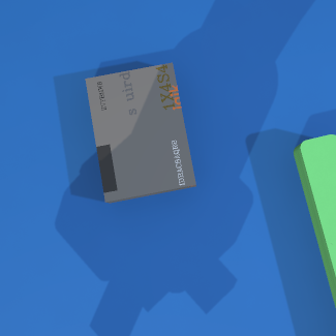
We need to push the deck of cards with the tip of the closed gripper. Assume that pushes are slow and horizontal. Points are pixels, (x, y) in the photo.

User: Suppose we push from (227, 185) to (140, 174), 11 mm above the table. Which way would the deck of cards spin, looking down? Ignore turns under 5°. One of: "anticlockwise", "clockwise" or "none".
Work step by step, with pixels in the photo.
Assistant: In the photo, it goes mostly left.
The center of mass is at (141, 133).
The push's line passes below the center of mass.
Pushing left, below the center of mass, turns it clockwise.
Answer: clockwise
